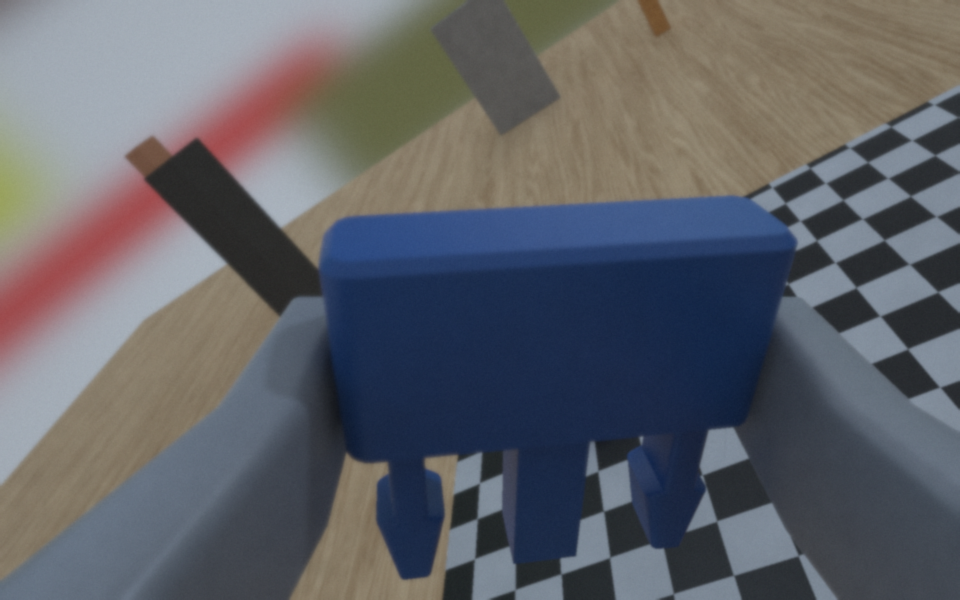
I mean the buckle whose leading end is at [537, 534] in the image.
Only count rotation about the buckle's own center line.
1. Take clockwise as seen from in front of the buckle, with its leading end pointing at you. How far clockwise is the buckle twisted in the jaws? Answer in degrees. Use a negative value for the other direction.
8
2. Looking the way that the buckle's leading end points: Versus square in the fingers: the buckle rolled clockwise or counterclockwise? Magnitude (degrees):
8 degrees counterclockwise
